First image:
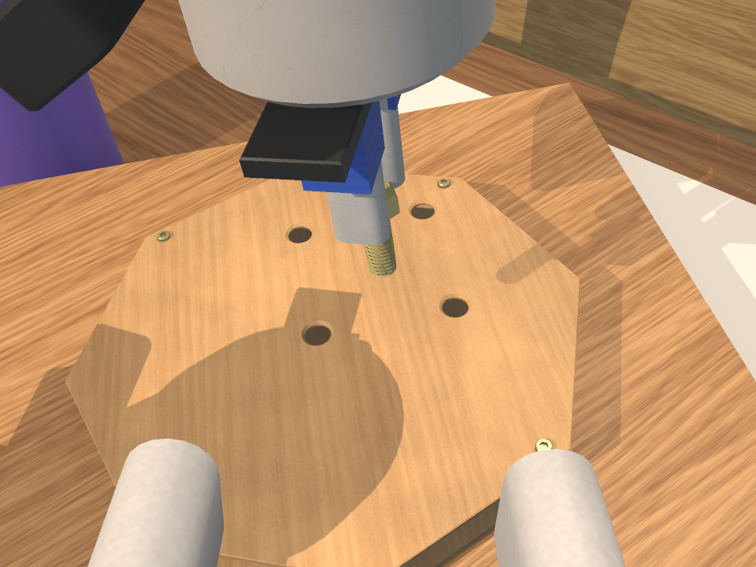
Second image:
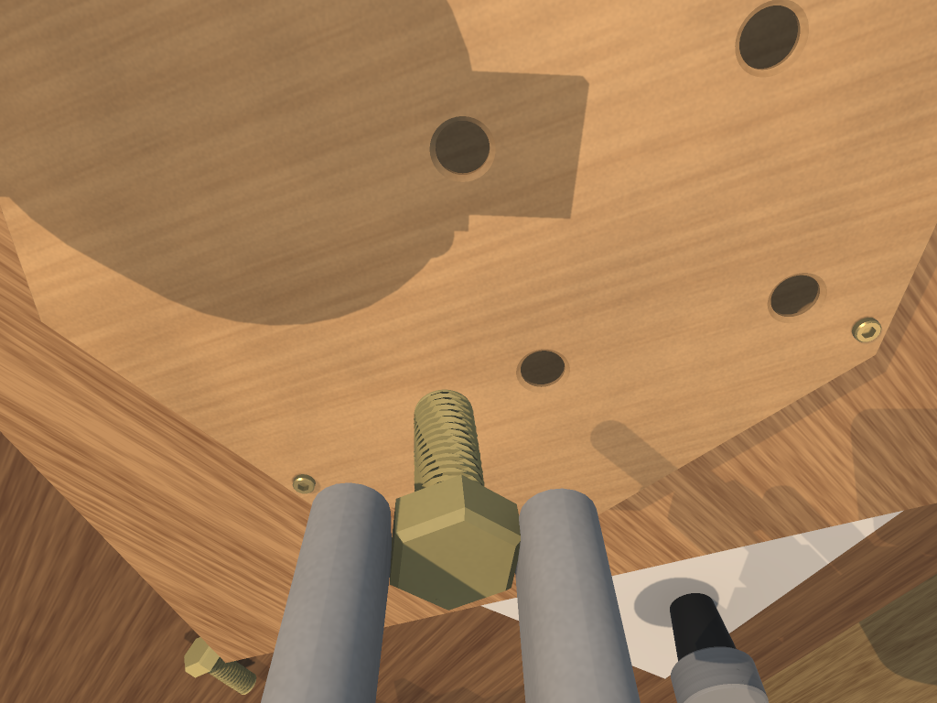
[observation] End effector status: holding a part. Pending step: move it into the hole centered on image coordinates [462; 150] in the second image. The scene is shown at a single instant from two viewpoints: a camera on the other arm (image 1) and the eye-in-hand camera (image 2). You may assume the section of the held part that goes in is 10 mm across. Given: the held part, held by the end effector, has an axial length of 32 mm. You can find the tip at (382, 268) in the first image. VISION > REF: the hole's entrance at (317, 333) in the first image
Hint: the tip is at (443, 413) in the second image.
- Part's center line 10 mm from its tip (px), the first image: (379, 246)
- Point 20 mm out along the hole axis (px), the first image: (310, 299)
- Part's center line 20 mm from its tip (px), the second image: (450, 498)
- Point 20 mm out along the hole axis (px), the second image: (462, 186)
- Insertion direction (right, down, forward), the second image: [0.00, -0.56, 0.83]
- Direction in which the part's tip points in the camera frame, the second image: [-0.08, -0.51, 0.86]
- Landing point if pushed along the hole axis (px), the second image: (448, 287)
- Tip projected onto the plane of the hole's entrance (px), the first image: (391, 344)
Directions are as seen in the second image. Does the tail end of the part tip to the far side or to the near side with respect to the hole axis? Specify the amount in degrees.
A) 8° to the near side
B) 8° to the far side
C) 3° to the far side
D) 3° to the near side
D
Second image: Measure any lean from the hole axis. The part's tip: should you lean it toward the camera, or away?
toward
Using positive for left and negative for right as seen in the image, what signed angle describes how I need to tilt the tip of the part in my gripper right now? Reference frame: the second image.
-4°
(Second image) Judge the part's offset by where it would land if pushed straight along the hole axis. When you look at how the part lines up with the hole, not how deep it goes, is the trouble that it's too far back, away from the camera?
Yes
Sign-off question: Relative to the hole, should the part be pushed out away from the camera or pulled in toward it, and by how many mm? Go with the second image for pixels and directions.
In toward the camera, 29.9 mm
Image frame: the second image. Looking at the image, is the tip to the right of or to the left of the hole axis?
Left
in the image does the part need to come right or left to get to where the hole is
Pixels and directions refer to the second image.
right
